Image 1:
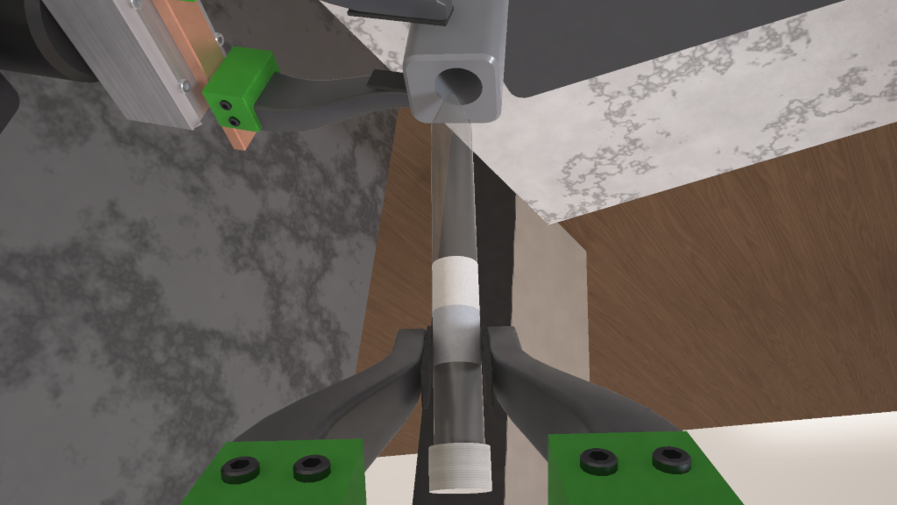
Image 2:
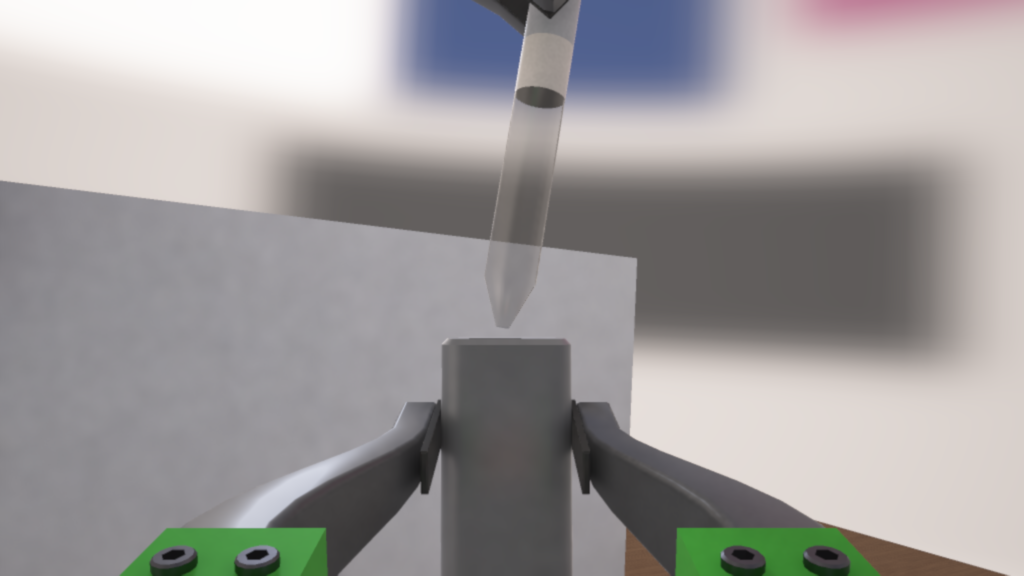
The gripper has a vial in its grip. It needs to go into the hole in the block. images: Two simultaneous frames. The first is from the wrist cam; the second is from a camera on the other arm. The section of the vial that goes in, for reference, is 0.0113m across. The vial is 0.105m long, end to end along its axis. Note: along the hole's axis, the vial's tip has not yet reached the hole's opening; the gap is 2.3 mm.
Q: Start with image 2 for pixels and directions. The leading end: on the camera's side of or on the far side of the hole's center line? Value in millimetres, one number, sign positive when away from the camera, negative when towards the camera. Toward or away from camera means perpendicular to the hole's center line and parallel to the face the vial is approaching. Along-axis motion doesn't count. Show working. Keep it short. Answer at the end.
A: Image 2: leading end at (502, 327), hole at (495, 338)
Image 1: leading end at (450, 96), hole at (458, 87)
Let g be the gap along the axis, d the offset away from image 2's camera, and s the offset to the right in image 2
s ≈ 1.4 mm
In image 2 it looks 2.3 mm out along the axis: 1.0 g + 0.01 d = 2.3
In image 1 it looks -1.8 mm across the axis (right is positive): 0.98 d + 0.2 s = -1.8
Solving: g = 2.3 mm, d = -2.1 mm
Answer: -2.1
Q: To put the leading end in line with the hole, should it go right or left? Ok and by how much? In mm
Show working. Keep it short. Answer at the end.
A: Leading end at (502, 327), hole at (495, 338)
Gap along the axis ≈ 2.3 mm
Pushed straight in, it lands at (502, 338)
Its miss has a component of 6.5 px right
Scale that way ≈ 4.68 px/mm
Offset = 6.5 / 4.68 = 1.4 mm
Answer: Left, 1.4 mm
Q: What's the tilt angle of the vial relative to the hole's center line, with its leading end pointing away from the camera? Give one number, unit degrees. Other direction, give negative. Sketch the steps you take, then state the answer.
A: If it were straight, the vial would be seen about 90° from end-on
It's seen about 96° from end-on
Its tail end leans 96 - 90 = 6° away from the camera, so its leading end points towards the camera
Answer: -6
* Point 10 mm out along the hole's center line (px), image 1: (455, 112)
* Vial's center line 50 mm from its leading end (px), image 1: (454, 257)
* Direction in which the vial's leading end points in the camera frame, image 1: [-0.02, -0.91, 0.42]
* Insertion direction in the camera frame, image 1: [0.09, -0.83, 0.54]
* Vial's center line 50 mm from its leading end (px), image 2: (538, 106)
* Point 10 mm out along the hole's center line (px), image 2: (495, 291)
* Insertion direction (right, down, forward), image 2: [0.00, 1.00, -0.06]
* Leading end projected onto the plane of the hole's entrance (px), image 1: (451, 91)
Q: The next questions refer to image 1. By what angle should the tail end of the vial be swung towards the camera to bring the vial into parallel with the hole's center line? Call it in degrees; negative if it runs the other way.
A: +8
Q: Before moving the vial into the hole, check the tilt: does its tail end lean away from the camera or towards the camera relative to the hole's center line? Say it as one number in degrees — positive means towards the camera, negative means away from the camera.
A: -8
